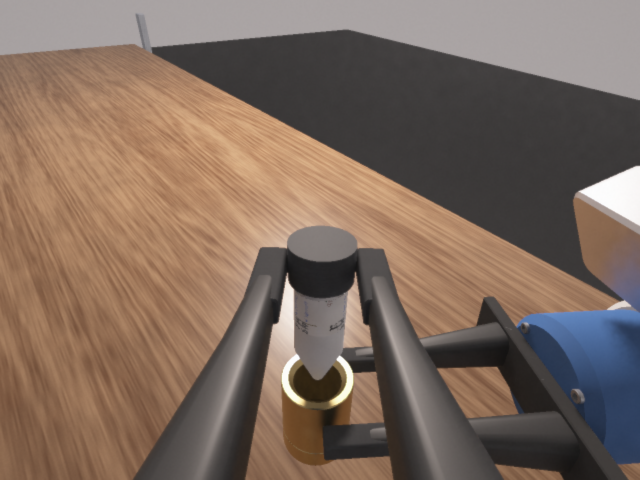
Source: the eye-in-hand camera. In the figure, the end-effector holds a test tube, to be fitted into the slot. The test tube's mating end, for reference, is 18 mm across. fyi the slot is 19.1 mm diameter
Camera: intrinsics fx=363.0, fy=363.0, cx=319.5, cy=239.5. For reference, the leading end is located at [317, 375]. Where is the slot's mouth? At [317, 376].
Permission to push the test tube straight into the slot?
Yes. It's lined up and straight, so push it straight in.

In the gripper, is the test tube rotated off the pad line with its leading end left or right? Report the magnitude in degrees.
Left, 1 deg

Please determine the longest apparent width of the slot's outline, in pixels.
49 px

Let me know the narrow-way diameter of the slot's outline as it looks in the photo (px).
40 px

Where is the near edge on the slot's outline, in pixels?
[316, 397]

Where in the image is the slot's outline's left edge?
[293, 375]

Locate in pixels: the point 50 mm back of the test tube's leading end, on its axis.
[321, 268]

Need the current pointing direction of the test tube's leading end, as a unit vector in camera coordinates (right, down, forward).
[-0.03, 0.86, 0.50]

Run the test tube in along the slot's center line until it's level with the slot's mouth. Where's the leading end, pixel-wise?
[317, 376]

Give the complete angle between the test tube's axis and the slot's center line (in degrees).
0 deg
